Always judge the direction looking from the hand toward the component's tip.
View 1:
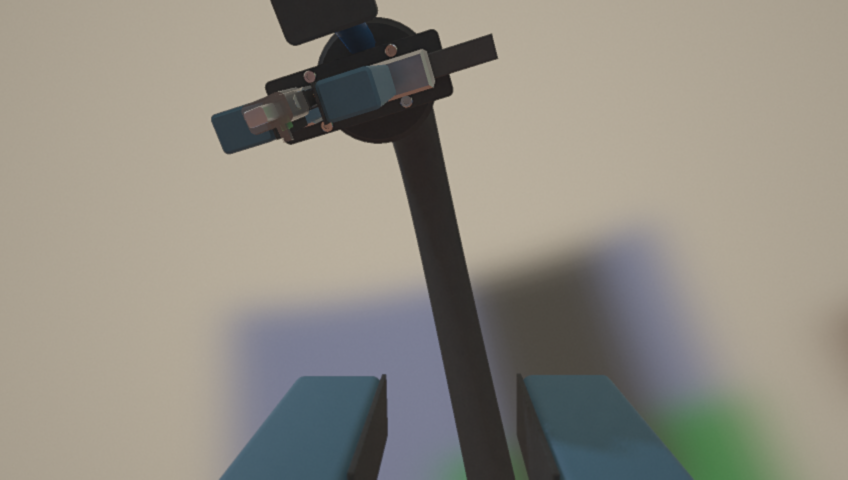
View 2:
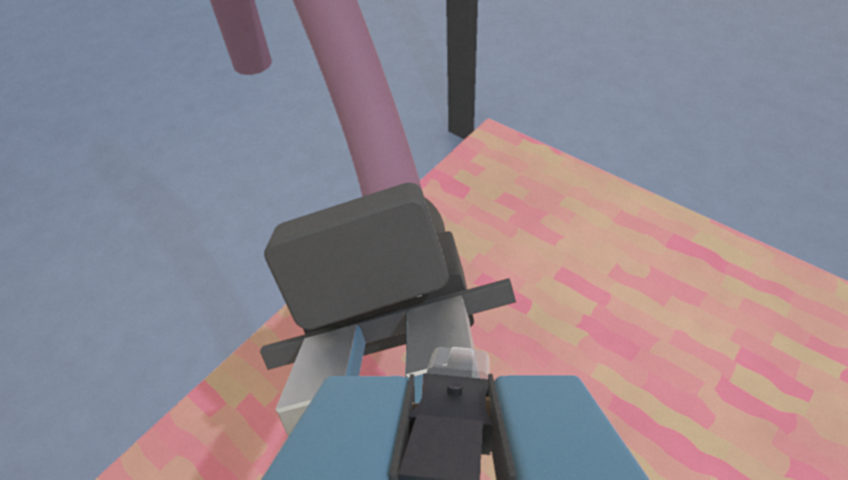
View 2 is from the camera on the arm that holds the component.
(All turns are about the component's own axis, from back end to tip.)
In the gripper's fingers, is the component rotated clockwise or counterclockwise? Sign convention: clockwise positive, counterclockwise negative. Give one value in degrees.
4
